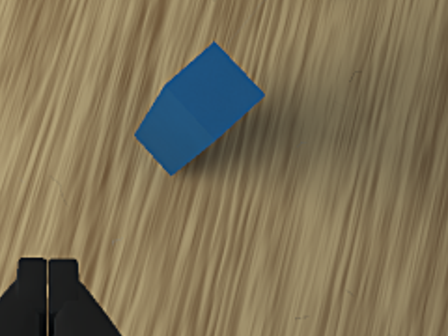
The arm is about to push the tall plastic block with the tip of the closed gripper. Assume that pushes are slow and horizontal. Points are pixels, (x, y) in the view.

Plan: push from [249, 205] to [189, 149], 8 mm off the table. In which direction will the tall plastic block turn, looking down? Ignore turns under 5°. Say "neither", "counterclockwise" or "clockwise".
neither
